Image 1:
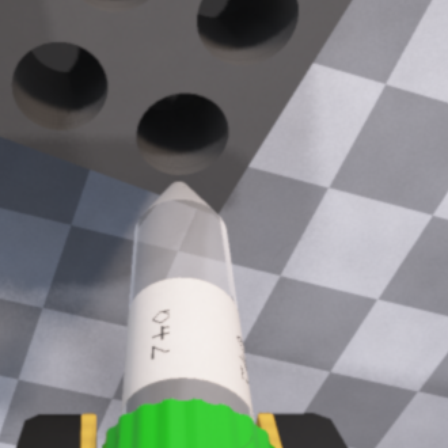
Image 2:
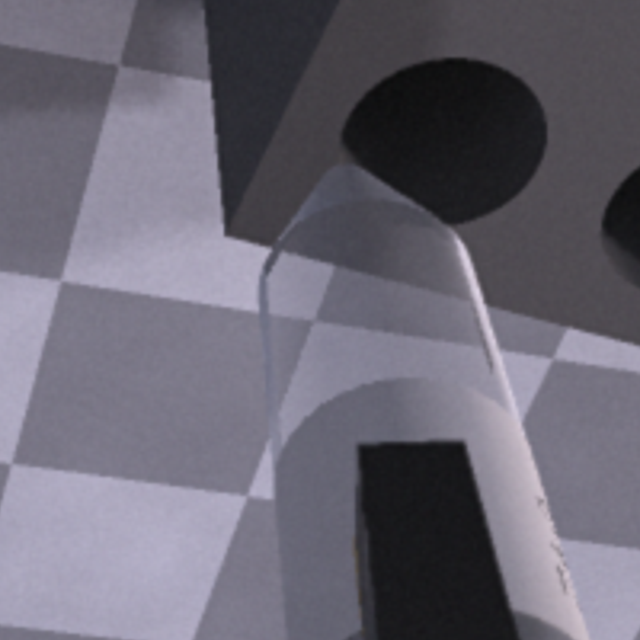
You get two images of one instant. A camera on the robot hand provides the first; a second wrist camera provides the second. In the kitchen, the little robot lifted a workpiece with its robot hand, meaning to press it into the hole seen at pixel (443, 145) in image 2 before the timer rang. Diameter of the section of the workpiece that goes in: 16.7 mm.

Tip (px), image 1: (178, 190)
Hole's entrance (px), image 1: (182, 135)
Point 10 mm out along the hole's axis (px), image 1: (189, 160)
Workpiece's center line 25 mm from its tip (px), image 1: (181, 275)
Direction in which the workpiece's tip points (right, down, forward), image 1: [0.10, -0.46, 0.88]
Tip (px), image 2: (345, 184)
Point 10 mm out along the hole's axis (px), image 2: (465, 217)
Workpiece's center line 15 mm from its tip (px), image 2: (365, 291)
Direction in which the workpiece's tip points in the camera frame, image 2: [-0.03, -0.40, 0.92]
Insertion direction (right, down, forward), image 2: [-0.05, -0.49, 0.87]
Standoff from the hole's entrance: 5.7 mm
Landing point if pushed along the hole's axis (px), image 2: (336, 144)
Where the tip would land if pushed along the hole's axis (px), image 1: (175, 175)
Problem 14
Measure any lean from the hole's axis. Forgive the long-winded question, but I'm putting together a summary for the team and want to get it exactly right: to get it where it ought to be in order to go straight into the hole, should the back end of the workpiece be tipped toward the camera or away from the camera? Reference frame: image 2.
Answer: Away
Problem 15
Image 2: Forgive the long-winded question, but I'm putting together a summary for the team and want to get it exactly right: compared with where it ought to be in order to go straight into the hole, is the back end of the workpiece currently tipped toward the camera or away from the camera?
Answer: Toward
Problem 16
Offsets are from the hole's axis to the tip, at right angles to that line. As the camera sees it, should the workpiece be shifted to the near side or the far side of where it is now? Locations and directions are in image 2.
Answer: the far side
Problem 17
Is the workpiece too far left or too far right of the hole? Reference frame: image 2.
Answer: left
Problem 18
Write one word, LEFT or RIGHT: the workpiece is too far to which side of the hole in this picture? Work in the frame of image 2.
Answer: LEFT
